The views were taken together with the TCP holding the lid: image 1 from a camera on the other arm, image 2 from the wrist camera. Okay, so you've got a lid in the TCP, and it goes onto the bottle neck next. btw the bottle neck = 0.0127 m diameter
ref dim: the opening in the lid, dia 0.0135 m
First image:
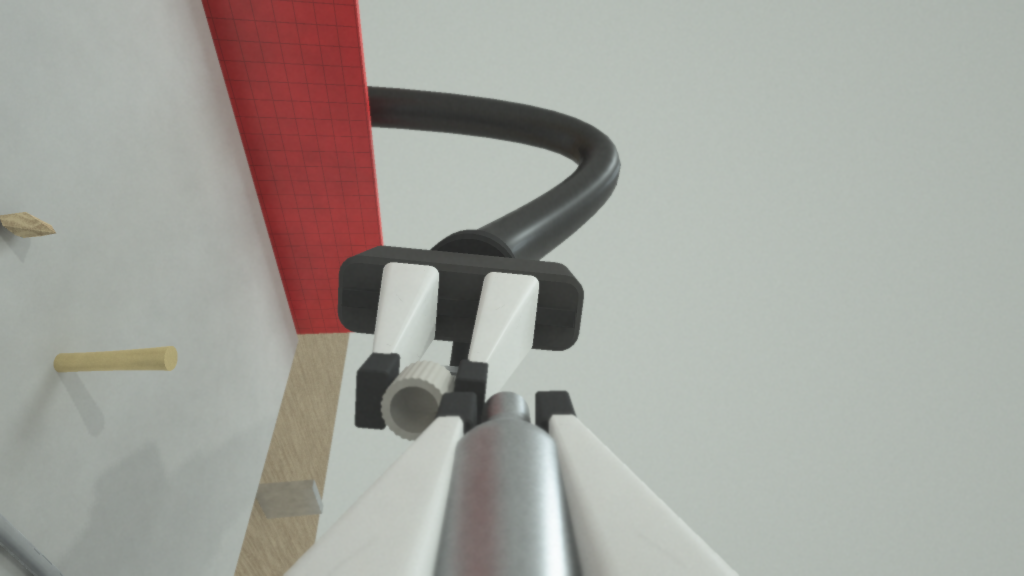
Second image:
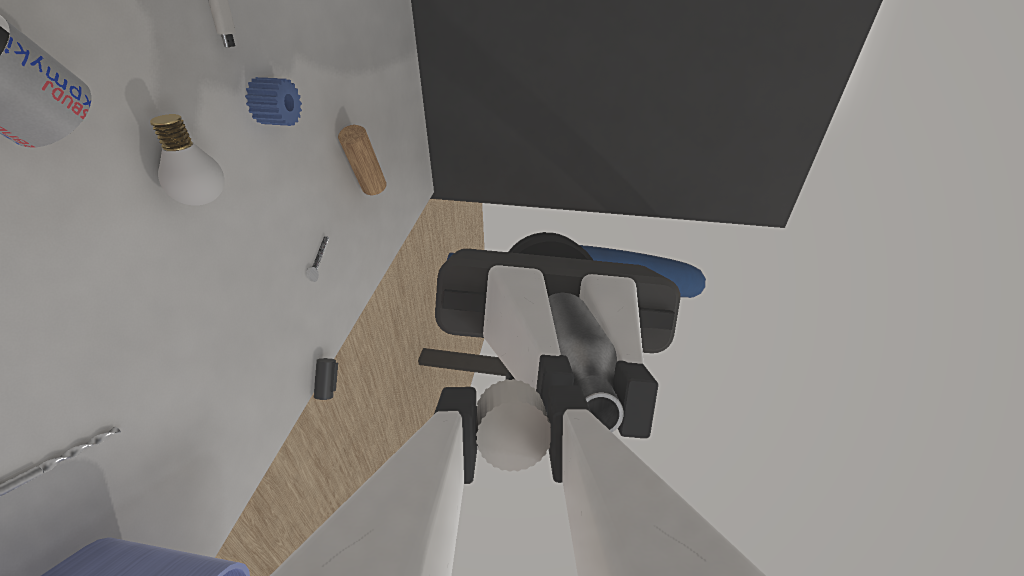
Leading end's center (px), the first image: [414, 409]
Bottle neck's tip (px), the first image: [505, 413]
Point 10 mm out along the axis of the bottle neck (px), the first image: [505, 397]
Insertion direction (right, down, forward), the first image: [0.02, 0.19, -0.98]
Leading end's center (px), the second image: [509, 411]
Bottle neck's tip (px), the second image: [600, 414]
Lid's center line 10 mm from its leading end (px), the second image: [513, 429]
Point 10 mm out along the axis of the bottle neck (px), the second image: [607, 432]
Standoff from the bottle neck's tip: 0.0009 m
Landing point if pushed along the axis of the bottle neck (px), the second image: [509, 409]
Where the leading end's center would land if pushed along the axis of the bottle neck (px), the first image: [413, 411]
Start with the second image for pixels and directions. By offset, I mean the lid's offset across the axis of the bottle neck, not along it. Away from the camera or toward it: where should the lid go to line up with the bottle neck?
Away from it
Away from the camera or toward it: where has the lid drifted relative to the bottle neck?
Toward it
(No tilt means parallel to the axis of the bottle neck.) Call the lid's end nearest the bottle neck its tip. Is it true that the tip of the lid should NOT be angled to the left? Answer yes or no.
yes
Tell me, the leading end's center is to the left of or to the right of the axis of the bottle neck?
Left
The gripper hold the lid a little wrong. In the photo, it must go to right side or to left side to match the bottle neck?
Right side
